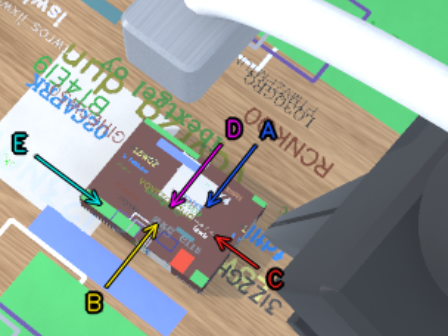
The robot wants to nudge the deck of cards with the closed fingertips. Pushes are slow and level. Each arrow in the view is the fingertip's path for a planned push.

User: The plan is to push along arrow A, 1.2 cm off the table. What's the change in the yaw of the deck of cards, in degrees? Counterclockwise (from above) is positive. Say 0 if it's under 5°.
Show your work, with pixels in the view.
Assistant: The push goes from [255, 145] to [208, 205].
In the view, it goes mostly down.
The center of mass is at [172, 205].
The push's line passes right of the center of mass.
Pushing down, right of the center of mass, turns it clockwise.
Answer: -21
